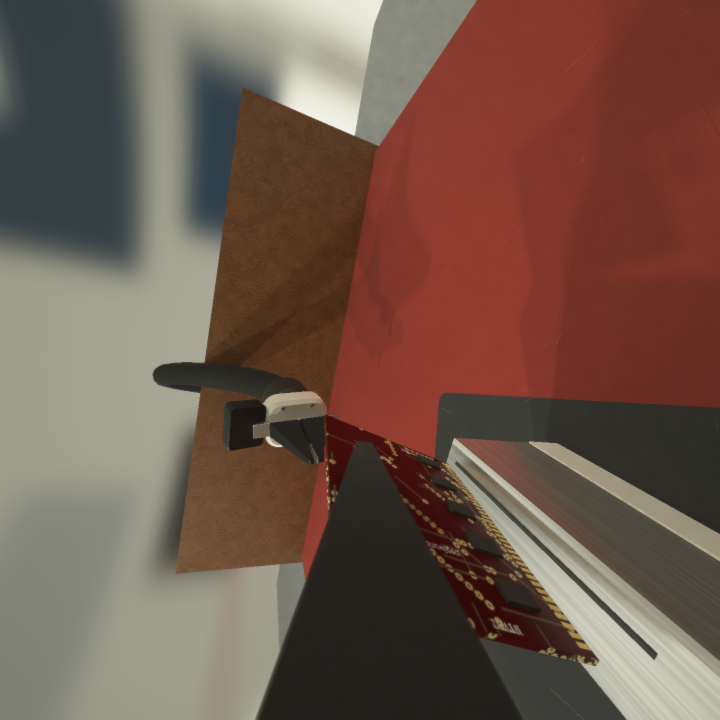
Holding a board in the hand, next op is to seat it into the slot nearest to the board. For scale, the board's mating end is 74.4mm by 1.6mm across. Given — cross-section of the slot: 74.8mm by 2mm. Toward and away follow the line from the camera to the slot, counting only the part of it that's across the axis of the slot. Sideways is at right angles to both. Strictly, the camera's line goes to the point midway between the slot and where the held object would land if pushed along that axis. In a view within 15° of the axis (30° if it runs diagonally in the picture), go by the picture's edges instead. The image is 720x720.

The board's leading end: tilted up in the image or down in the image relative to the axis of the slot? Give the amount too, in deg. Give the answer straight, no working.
16 degrees down
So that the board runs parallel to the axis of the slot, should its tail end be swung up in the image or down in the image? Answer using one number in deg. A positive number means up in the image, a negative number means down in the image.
-16
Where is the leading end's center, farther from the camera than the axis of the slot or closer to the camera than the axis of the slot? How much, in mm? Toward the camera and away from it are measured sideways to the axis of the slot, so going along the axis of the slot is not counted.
2.9 mm farther
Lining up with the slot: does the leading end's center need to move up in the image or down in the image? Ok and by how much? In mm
0.3 mm up
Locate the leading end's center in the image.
(495, 528)
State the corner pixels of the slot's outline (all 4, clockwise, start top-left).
(457, 461), (651, 647), (647, 654), (456, 465)
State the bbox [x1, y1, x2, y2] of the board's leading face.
[448, 465, 593, 657]
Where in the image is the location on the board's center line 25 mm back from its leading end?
(434, 506)
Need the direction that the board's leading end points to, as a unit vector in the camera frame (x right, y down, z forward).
[0.89, 0.41, 0.22]
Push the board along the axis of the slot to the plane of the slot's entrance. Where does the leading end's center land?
(514, 526)
